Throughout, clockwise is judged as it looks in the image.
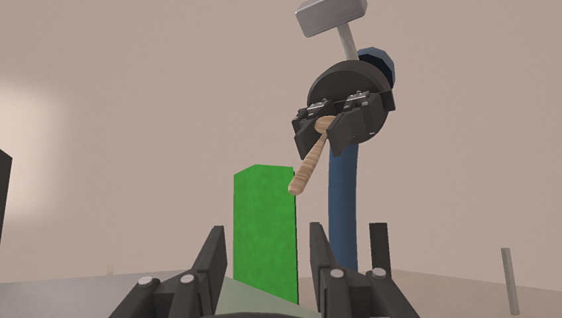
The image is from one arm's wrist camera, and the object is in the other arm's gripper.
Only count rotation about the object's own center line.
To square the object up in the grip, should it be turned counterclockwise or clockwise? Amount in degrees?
Counterclockwise, 27°
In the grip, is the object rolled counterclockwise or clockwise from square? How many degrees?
Clockwise, 27°
